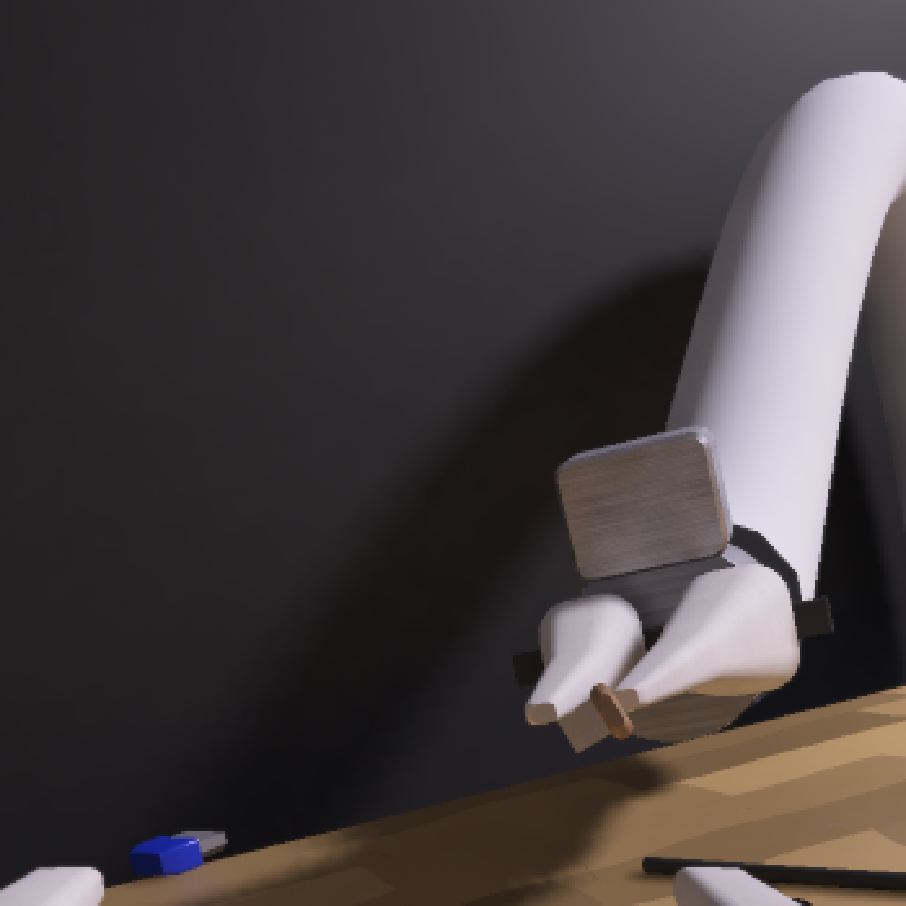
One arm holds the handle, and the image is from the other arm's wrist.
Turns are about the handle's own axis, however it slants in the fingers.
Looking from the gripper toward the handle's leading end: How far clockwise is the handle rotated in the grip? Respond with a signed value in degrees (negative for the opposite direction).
+21
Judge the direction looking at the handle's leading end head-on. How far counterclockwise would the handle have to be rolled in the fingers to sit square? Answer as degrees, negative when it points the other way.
-21
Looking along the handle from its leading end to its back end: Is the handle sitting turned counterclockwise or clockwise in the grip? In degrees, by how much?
21° counterclockwise
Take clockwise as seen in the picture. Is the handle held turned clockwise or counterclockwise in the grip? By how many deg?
21° counterclockwise
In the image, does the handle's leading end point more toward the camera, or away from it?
Toward
